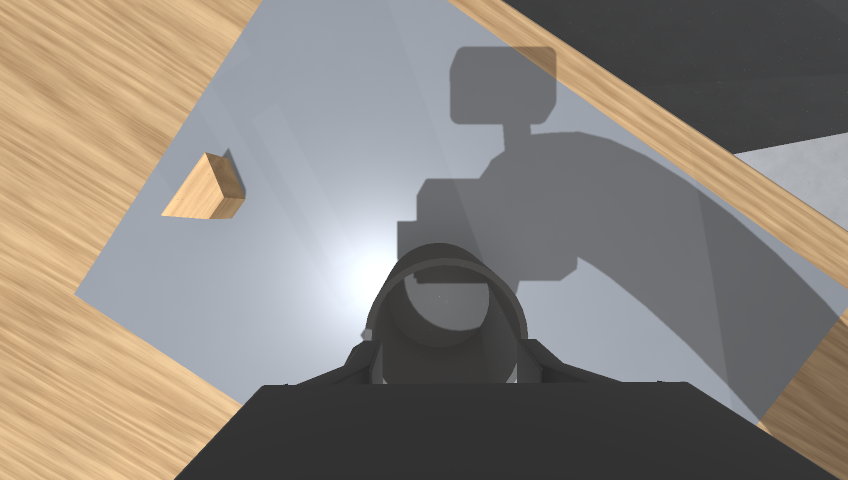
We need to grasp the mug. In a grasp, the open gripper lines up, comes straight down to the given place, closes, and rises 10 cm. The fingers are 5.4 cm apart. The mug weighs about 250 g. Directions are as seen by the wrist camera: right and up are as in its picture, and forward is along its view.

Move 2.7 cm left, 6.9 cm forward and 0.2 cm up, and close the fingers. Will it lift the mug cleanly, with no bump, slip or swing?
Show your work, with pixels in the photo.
Open fingertips: (348, 323) and (442, 322)
Their height above the table: 6.8 cm
Way in: clear.
The fingers overlap it by 3.2 cm from their tips.
Width at the pads: 0.4 cm
Once gripped, the pads press on it about 10° from head-on.
Weight: about 250 g
Center of mass: (433, 316), 3.3 cm horizontally from the middle of where it's gripped
The pads can hold that.
Answer: Yes.
